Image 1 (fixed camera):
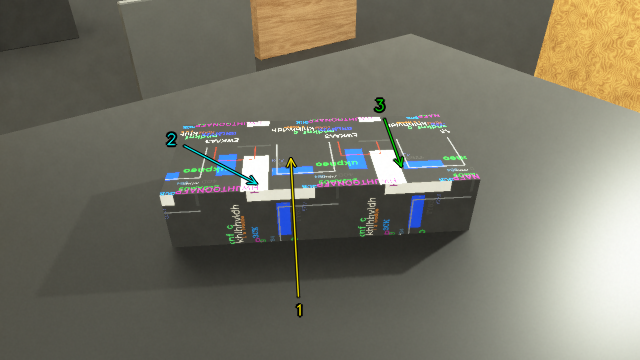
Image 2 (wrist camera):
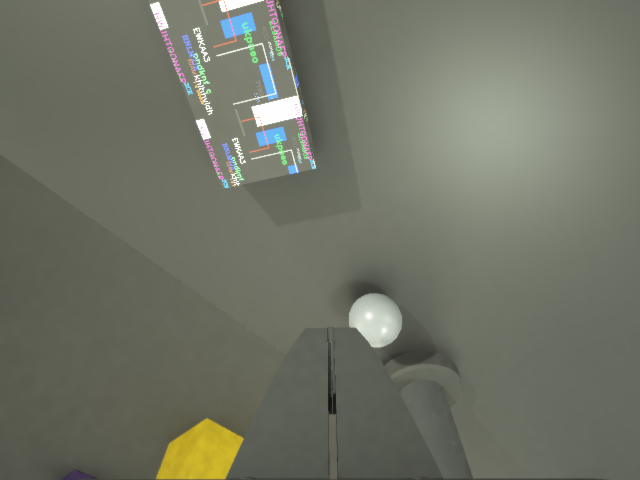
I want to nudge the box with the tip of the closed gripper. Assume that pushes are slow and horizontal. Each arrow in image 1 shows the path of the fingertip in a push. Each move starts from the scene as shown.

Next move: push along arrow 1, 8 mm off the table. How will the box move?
It slides, and turns clockwise by about 45° (seen from above).

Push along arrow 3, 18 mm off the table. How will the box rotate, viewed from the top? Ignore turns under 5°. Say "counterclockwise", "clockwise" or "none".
clockwise

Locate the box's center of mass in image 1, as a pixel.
[318, 174]
